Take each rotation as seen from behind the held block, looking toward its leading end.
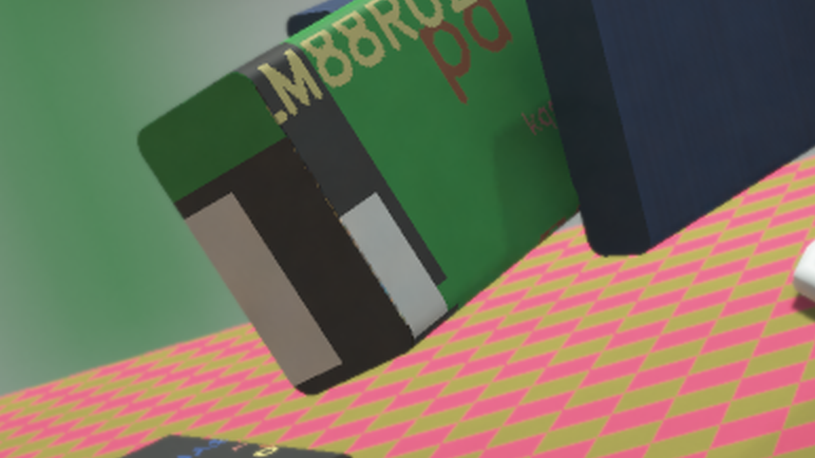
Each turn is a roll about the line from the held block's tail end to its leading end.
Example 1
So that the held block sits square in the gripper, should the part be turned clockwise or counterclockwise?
Counterclockwise
